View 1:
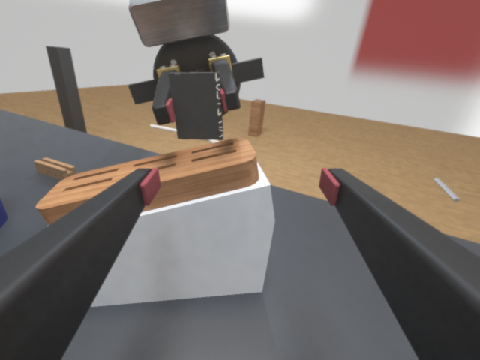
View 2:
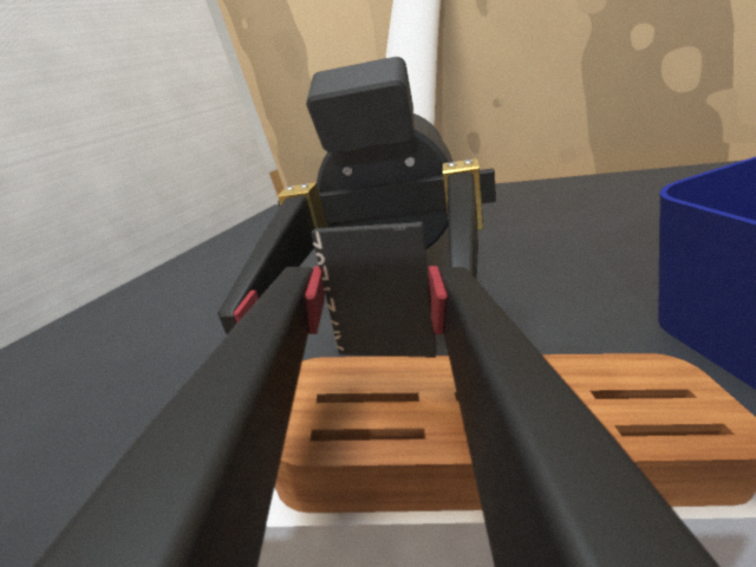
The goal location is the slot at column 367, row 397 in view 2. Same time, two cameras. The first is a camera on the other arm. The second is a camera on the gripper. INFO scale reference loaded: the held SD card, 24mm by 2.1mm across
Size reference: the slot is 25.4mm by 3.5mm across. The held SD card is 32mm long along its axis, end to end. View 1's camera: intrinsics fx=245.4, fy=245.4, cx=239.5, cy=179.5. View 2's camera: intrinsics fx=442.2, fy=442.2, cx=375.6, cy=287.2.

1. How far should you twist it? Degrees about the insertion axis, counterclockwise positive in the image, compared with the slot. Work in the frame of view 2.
+16.7
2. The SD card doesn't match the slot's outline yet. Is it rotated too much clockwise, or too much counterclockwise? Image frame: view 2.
It's rotated too much clockwise.
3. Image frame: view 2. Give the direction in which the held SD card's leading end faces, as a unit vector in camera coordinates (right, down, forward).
[0.15, 0.89, 0.42]
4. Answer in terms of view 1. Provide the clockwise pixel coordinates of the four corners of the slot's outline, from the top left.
(191, 159), (235, 149), (236, 151), (191, 162)
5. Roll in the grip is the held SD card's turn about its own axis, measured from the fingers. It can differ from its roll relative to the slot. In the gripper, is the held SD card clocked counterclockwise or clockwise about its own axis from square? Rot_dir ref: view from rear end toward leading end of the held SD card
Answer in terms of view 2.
Clockwise
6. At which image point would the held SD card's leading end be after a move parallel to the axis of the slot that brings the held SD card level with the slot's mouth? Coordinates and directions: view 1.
(205, 159)
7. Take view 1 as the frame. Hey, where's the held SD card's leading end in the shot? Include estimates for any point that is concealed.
(200, 139)
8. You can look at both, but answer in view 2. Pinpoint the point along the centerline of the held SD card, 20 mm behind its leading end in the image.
(374, 278)
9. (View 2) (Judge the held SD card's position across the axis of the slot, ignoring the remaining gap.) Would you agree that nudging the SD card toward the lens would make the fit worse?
No
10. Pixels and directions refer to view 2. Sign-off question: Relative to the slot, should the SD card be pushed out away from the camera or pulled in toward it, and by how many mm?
In toward the camera, 1.9 mm
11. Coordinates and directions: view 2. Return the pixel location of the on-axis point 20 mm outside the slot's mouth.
(367, 327)
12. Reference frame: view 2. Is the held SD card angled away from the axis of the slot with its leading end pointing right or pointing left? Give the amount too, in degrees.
8.6 degrees right
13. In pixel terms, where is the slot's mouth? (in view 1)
(214, 155)
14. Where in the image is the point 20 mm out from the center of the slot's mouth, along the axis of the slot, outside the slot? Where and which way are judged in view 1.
(205, 120)
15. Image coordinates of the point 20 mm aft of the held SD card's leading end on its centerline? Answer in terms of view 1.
(196, 99)
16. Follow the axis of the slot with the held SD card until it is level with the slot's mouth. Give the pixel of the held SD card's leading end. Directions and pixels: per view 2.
(386, 392)
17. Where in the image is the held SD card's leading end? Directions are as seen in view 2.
(386, 354)
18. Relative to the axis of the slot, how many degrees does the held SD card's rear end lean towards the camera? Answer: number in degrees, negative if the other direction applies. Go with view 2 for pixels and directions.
-0.2
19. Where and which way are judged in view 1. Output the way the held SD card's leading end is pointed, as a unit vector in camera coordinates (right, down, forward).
[0.02, 0.88, 0.47]
